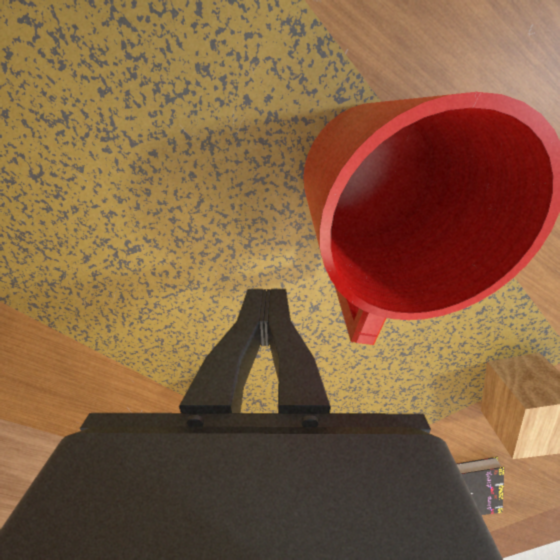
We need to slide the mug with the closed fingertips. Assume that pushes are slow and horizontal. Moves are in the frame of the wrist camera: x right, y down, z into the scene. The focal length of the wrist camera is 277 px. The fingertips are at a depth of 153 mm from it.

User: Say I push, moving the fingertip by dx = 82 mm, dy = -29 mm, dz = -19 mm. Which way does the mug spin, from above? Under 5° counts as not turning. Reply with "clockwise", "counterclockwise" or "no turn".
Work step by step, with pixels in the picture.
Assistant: The push goes from (267, 300) to (433, 244).
In the picture, it goes mostly right.
The center of mass is at (381, 204). Projected to the push's height, it's at (391, 213).
The push's line passes below the center of mass.
Pushing right, below the center of mass, turns it counterclockwise.
Answer: counterclockwise
